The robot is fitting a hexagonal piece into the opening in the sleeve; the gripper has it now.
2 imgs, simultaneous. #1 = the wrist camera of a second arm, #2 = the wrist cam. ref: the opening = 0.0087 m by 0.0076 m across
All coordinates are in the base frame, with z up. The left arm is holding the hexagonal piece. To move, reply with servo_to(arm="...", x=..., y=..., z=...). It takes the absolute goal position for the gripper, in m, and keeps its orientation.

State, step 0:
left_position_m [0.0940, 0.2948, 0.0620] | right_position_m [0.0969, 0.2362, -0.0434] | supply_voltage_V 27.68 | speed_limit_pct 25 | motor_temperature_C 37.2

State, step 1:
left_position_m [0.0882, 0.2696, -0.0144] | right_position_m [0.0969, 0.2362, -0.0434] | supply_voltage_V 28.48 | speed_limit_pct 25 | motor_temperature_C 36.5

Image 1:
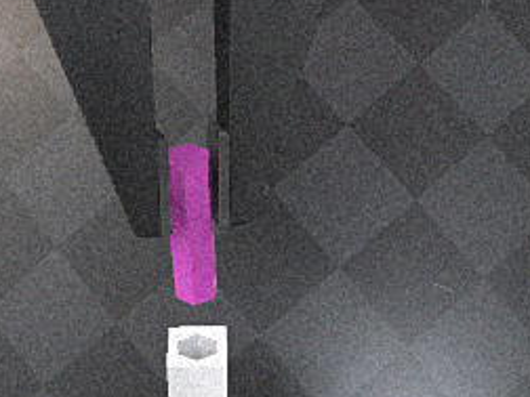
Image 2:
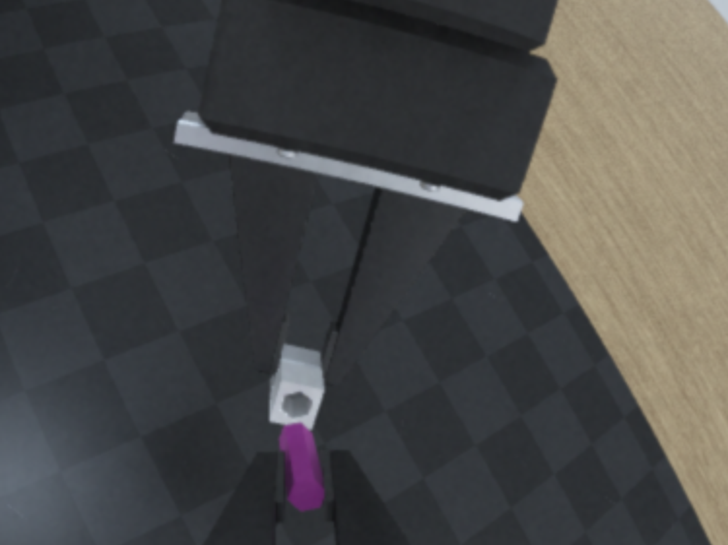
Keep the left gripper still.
servo_to(arm="left", x=0.0882, y=0.2696, z=-0.0144)
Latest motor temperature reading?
36.5 C
